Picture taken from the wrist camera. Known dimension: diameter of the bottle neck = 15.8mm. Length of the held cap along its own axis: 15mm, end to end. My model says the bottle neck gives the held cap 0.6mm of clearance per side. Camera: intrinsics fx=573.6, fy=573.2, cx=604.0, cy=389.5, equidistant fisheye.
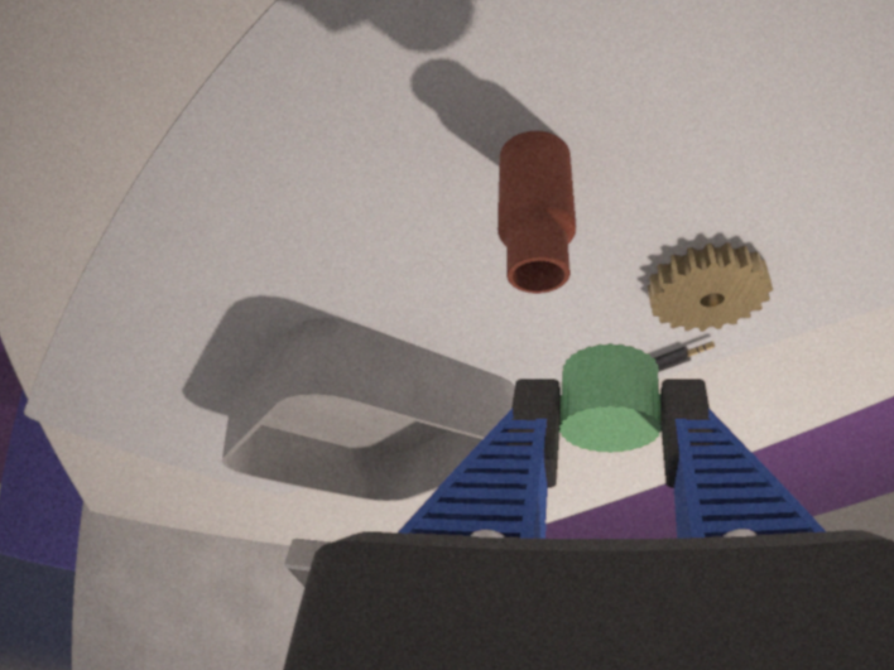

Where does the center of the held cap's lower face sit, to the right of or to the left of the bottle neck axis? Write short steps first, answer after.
Leading end at [610, 371], bottle neck at [538, 276]
Gap along the axis ≈ 27.3 mm
Pushed straight on, it lands at [599, 271]
Its miss has a component of 61.2 px to the right
Scale that way ≈ 4.09 px/mm
Offset = 61.2 / 4.09 = 15.0 mm
Final answer: right
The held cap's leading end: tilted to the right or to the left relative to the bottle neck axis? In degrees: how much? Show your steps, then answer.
Leading end at [610, 371]
10 mm back along its center line: [610, 410]
If it were straight, that would be at [614, 413]
The difference has a component of 4.2 px to the left
At about 4.67 px/mm, that's 4.2 / 4.67 = 0.9 mm
Its rear end leans asin(0.9 / 10) = 5° that way, so its leading end points to the right
Final answer: right, 5°
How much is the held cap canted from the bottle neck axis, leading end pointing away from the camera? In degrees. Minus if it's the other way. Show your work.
If it were straight, the held cap would be seen about 64° from end-on
It's seen about 57° from end-on
Its rear end leans 64 - 57 = 7° nearer to the camera, so its leading end points further from the camera
Final answer: 7
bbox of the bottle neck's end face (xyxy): [506, 256, 570, 294]
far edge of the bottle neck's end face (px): [541, 294]
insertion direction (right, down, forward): [-0.09, -0.91, 0.41]
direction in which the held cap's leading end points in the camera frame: [0.00, -0.86, 0.52]
